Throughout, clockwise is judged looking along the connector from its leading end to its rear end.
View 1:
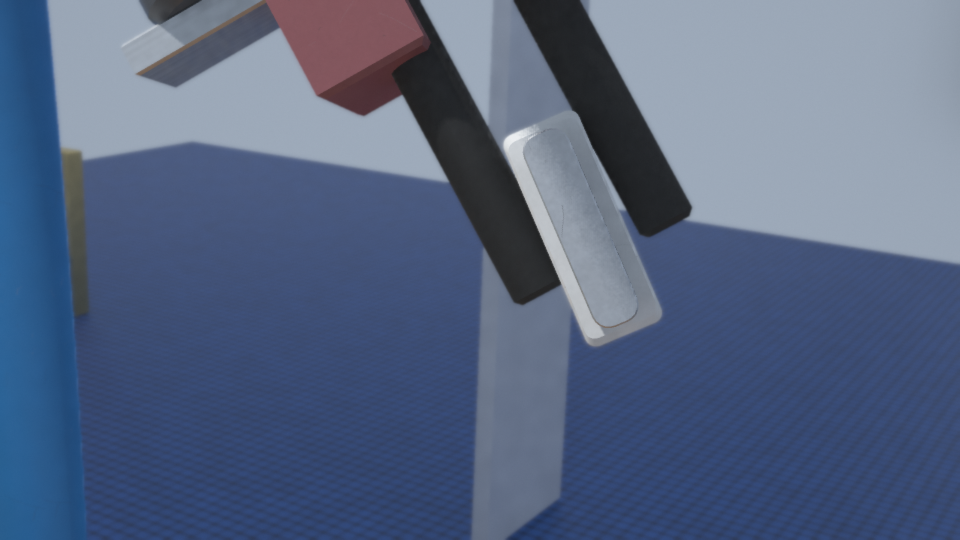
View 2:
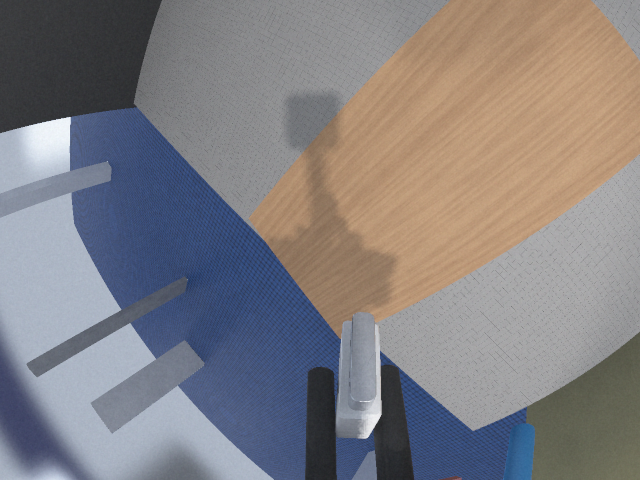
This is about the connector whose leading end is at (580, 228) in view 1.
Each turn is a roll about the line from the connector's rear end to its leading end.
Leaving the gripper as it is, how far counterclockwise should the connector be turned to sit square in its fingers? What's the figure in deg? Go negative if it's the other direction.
5

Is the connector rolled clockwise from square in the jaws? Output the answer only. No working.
yes
